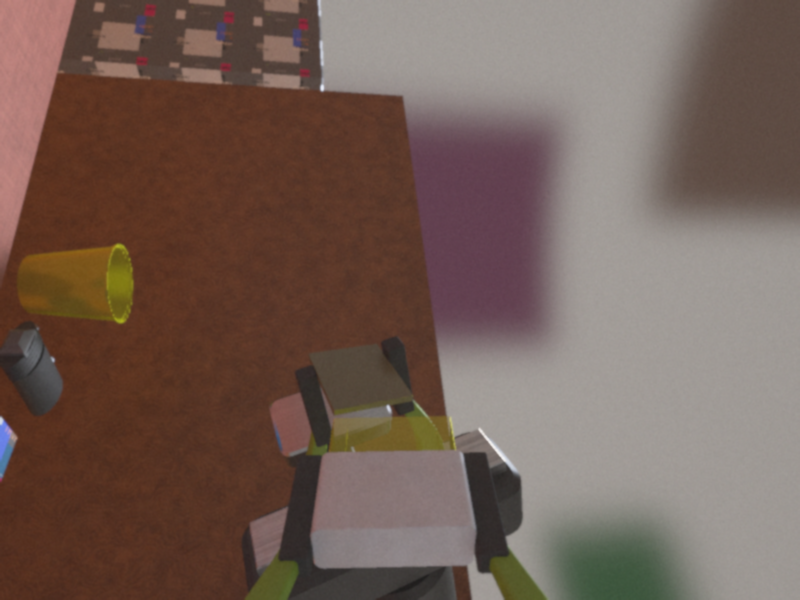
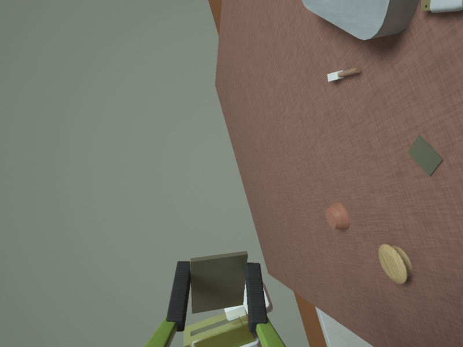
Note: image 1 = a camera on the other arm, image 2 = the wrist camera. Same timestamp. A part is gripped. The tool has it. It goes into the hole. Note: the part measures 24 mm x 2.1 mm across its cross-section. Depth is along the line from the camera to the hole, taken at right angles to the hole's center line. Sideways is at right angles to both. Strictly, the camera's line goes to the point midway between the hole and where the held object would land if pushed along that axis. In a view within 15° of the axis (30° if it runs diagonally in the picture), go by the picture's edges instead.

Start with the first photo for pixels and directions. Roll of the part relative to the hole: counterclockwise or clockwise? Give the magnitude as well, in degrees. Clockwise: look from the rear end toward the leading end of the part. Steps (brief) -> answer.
Across its leading end, its midline runs from (333, 413) to (412, 398)
Matched to the hole, that would run from (334, 415) to (412, 395)
So it's rolled about 5° counterclockwise
Answer: Counterclockwise, 5 degrees
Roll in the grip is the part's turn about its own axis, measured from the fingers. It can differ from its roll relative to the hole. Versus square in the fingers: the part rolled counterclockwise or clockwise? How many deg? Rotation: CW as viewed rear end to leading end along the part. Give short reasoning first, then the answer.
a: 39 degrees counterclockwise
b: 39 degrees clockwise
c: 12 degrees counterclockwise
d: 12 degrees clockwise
Across its leading end, its midline runs from (333, 413) to (412, 398)
Square in the fingers, that would run from (334, 420) to (412, 391)
So it's rolled about 12° counterclockwise
Answer: c
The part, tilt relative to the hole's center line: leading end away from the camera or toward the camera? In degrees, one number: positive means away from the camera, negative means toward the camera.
-3
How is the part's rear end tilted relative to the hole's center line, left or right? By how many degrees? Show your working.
Leading end at (374, 405)
30 mm back along its center line: (344, 353)
If it were straight, that would be at (376, 347)
The difference has a component of 31.2 px left
At about 2.97 px/mm, that's 31.2 / 2.97 = 10.5 mm
Its rear end leans asin(10.5 / 30) = 20° that way, so its leading end points right
Answer: Left, 20 degrees
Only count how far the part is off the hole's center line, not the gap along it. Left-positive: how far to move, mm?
-5.0 mm
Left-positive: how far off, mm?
5.0 mm
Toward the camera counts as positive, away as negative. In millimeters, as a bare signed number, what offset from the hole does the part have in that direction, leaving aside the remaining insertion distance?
1.1
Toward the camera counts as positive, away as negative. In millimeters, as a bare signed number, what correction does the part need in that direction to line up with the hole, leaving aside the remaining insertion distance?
-1.1
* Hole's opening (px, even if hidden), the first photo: (392, 430)
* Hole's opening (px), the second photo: (214, 325)
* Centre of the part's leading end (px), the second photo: (217, 307)
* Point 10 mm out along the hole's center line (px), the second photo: (207, 312)
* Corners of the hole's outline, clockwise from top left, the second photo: (190, 331), (238, 314), (239, 319), (190, 336)
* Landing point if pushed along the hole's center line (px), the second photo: (224, 319)
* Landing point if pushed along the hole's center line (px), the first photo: (373, 427)
